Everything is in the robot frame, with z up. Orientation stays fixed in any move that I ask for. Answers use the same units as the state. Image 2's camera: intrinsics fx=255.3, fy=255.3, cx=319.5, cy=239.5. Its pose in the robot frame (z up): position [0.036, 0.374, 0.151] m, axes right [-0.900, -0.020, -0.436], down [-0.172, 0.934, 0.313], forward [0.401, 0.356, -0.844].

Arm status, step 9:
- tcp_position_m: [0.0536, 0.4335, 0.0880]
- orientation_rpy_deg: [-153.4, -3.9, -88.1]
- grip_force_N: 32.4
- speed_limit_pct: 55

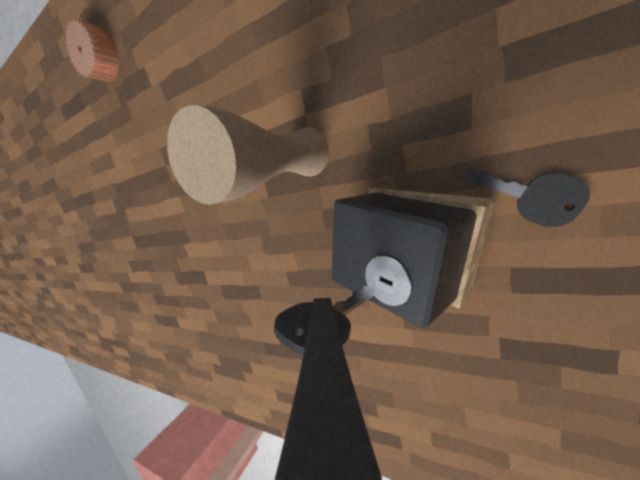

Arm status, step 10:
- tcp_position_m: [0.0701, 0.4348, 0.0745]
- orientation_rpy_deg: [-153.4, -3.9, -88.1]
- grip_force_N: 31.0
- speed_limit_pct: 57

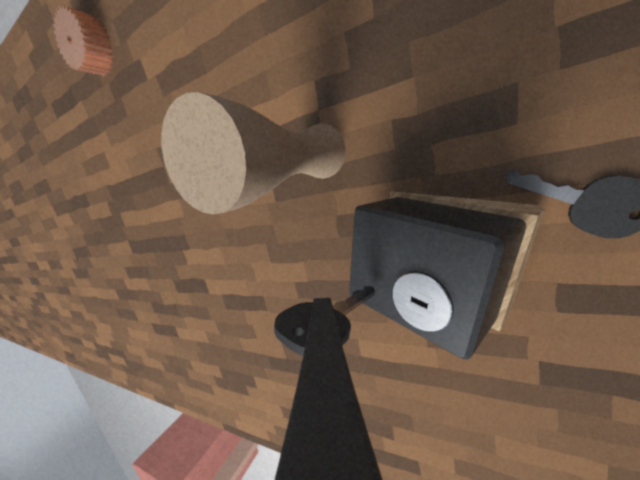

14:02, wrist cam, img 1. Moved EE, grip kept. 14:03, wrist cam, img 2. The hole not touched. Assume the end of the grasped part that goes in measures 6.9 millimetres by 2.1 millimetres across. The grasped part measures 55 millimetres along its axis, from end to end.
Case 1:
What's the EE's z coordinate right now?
0.0745

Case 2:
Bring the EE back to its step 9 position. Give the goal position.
[0.0536, 0.4335, 0.0880]
